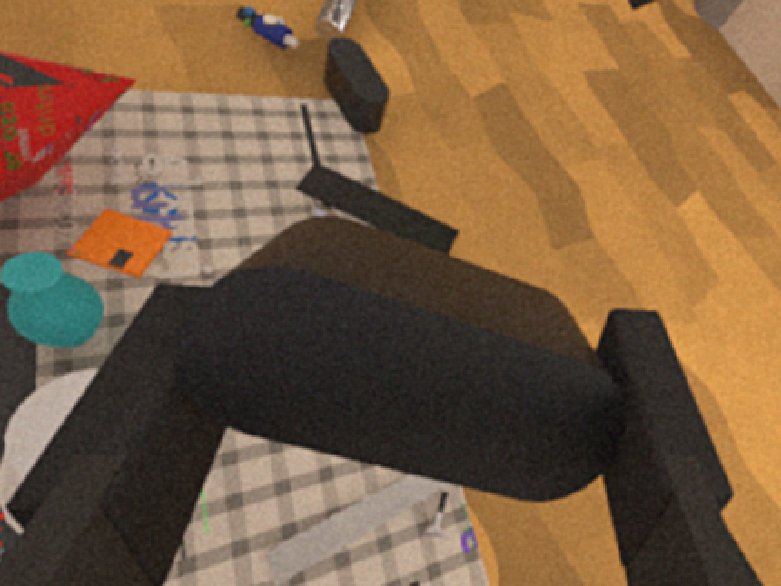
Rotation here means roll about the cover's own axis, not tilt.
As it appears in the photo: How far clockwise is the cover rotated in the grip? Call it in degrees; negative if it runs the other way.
17
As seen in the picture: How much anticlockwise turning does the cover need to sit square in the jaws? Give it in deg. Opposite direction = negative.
17
